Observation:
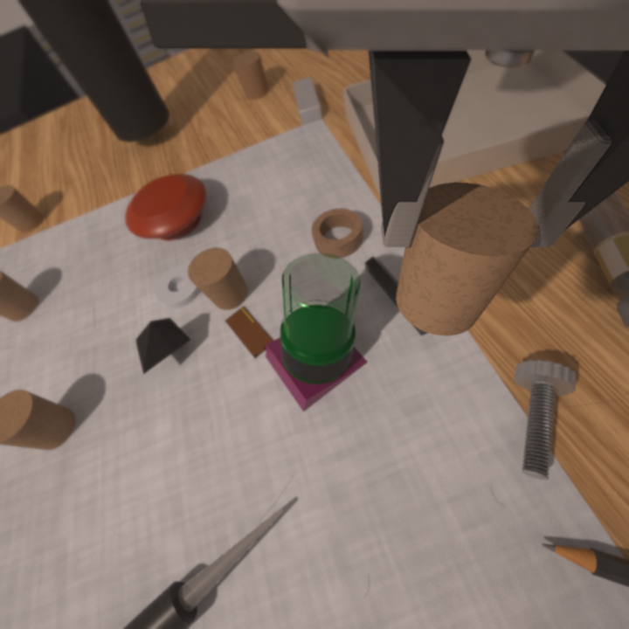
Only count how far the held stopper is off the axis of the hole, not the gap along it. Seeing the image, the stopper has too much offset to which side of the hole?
The right
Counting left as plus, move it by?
43.1 mm
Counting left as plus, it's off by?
-43.1 mm
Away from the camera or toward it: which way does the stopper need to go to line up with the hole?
away
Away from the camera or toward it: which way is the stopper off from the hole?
toward
